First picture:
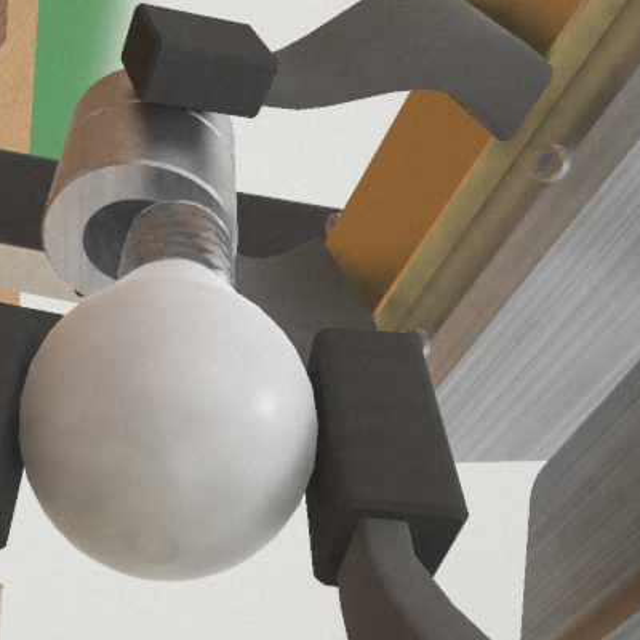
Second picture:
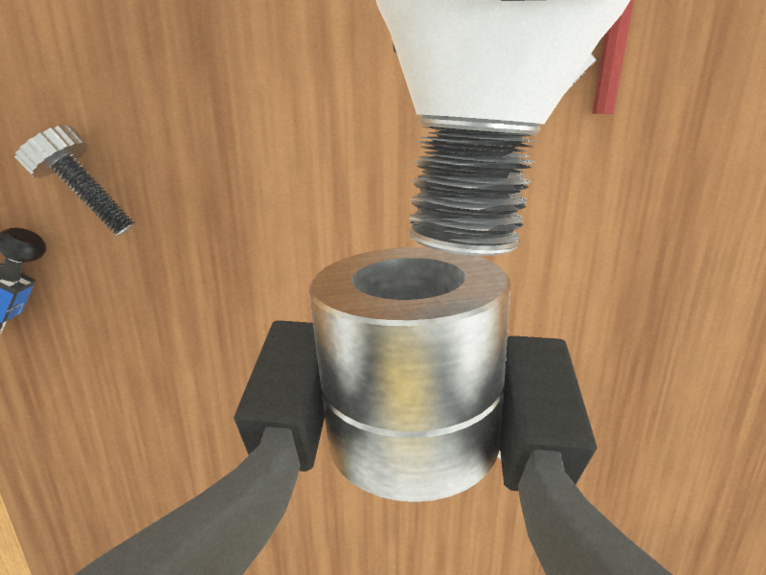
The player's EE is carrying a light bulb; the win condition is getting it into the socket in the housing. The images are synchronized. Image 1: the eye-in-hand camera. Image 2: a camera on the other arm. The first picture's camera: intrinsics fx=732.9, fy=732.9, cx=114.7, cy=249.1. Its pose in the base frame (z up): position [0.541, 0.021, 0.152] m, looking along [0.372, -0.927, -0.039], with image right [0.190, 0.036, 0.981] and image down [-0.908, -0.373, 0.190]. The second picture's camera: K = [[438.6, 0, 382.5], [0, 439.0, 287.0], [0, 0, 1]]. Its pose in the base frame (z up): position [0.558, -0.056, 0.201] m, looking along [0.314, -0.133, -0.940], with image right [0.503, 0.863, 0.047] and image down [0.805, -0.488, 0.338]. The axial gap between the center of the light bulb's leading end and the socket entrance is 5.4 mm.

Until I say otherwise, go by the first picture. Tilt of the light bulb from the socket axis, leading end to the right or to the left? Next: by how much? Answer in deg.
1° right
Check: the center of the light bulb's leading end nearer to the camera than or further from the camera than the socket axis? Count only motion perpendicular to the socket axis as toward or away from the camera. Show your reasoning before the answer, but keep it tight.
The first picture: leading end at x=178, y=244, socket at x=137, y=244
The second picture: leading end at x=462, y=240, socket at x=408, y=276
Let g be the gap along the axis, d the offset away from the first picture's camera, and s the offset to the right in the first picture
s ≈ 4.7 mm
In the first picture it looks -0.6 mm out along the axis: 0.65 g + 0.76 d - 0.03 s = -0.6
In the second picture it looks 3.7 mm out along the axis: 0.93 g - 0.06 d - 0.36 s = 3.7
Solving: g = 5.5 mm, d = -5.3 mm
Final answer: nearer
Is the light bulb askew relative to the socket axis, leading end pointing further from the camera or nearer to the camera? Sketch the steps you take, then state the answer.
If it were straight, the light bulb would be seen about 40° from end-on
It's seen about 33° from end-on
Its rear end leans 40 - 33 = 7° nearer to the camera, so its leading end points further from the camera
Final answer: further
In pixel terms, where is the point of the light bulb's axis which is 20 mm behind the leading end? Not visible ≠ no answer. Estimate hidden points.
x=169, y=368
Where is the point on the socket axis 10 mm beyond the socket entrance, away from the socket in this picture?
x=130, y=302
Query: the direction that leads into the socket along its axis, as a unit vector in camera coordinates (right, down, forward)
[0.10, -0.65, 0.76]
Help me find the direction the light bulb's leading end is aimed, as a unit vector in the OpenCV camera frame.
[0.11, -0.55, 0.83]
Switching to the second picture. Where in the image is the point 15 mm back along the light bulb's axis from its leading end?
x=483, y=84
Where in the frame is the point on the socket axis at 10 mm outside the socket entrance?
x=405, y=192
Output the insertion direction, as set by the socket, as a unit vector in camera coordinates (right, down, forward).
[0.05, 0.92, 0.39]
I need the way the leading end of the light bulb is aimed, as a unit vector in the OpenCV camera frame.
[-0.07, 0.93, 0.36]
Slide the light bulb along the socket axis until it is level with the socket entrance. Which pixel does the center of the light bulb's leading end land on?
x=461, y=287
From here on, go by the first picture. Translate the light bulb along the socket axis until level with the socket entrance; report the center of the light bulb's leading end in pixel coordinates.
x=180, y=214
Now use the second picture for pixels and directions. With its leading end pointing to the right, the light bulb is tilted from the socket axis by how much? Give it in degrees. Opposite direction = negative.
-7
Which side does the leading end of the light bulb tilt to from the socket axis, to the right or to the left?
left
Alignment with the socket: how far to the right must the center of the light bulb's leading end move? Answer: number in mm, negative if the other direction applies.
-6.0
